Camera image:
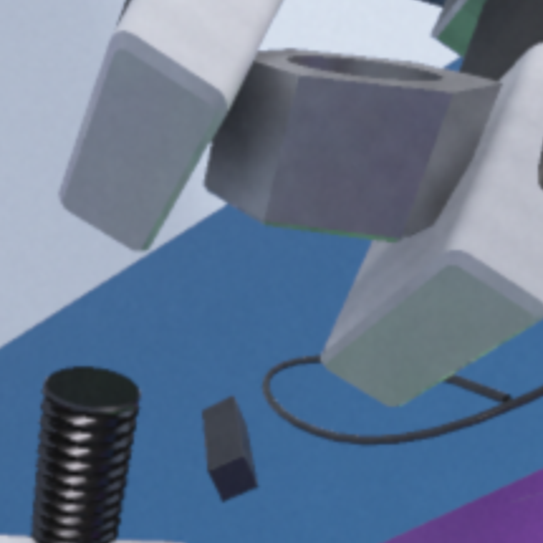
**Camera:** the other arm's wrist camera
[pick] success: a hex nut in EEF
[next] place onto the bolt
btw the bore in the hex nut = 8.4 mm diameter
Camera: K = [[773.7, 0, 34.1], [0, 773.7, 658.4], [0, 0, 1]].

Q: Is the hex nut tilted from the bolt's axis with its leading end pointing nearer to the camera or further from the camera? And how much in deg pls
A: 0°
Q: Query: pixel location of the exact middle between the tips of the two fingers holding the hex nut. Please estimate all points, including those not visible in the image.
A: (278, 256)
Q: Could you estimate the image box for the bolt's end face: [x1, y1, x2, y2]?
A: [43, 365, 141, 409]
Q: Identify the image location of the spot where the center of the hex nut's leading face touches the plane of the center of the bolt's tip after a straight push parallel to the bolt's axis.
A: (259, 424)
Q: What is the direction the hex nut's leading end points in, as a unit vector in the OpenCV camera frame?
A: [-0.07, 0.72, 0.69]
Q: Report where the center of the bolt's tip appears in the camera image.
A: (92, 386)
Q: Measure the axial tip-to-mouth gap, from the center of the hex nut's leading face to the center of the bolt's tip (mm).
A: 14.3 mm
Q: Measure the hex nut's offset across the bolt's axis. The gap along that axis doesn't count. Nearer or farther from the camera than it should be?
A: nearer
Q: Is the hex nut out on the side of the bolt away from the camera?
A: No
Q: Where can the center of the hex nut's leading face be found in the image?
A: (322, 206)
